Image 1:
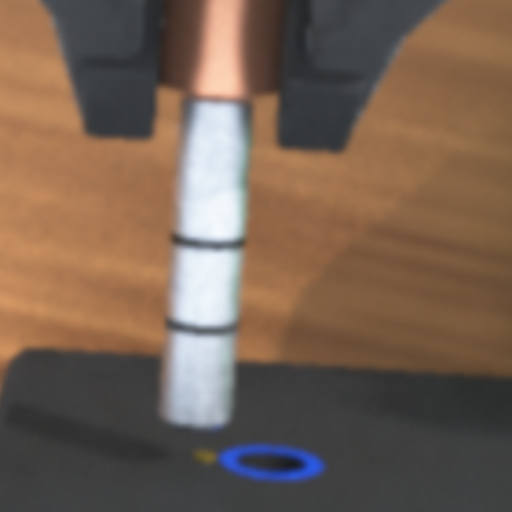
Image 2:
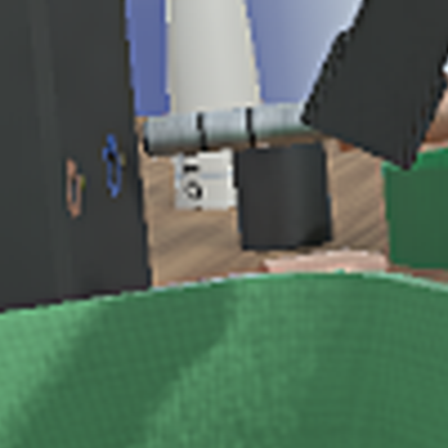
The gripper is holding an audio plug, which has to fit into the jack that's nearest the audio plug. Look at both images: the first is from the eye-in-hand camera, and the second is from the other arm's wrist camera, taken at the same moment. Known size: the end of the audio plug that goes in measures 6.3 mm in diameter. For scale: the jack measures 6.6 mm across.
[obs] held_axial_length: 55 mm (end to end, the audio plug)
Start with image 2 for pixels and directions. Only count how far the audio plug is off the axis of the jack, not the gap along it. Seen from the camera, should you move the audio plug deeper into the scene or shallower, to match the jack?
Shallower

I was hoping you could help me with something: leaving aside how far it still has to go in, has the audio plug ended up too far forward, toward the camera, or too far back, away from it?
back

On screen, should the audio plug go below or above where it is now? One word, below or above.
below
